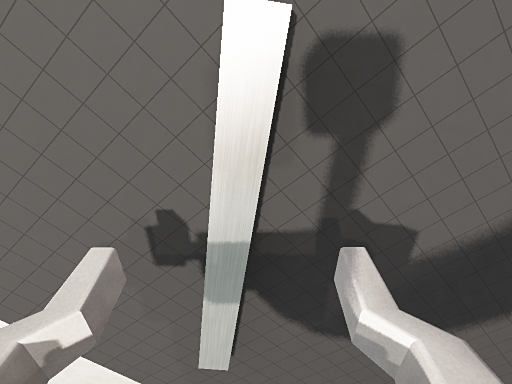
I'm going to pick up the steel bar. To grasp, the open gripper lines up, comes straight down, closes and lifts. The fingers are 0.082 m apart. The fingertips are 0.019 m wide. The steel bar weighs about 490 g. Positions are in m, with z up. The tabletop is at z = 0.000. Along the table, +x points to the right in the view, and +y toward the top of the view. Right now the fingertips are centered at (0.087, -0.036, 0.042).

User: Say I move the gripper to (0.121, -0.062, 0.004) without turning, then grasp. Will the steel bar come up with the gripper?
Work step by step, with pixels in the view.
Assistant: Open fingertips: (224, 246) and (376, 246)
Their height above the table: 0.004 m
Way in: a finger hits the steel bar at (219, 245).
Answer: No.
